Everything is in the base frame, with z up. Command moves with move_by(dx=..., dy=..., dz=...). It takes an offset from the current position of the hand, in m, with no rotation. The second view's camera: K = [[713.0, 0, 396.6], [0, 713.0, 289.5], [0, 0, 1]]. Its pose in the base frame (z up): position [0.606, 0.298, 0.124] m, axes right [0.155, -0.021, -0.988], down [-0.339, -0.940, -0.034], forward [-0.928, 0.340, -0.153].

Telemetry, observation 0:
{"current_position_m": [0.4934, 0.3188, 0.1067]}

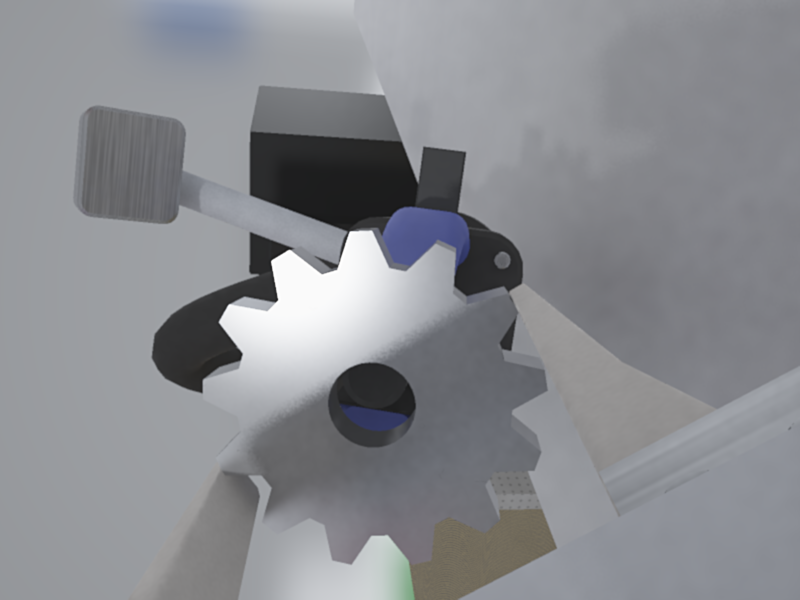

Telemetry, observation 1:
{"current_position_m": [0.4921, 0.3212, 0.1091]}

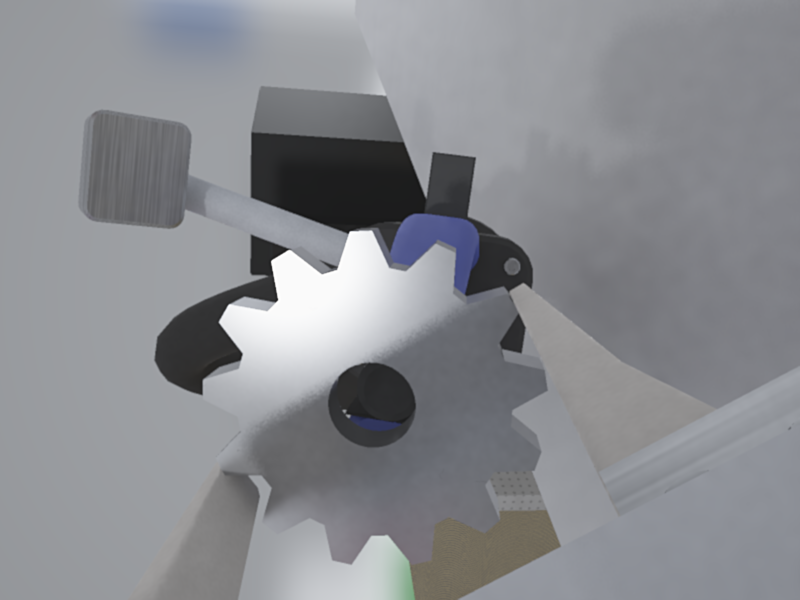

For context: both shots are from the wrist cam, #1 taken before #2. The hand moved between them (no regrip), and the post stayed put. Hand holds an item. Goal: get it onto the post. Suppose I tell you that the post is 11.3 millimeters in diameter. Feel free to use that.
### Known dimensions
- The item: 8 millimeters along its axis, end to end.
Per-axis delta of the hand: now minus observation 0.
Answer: [-0.0013, 0.0024, 0.0024]
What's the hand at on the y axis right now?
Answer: 0.3212
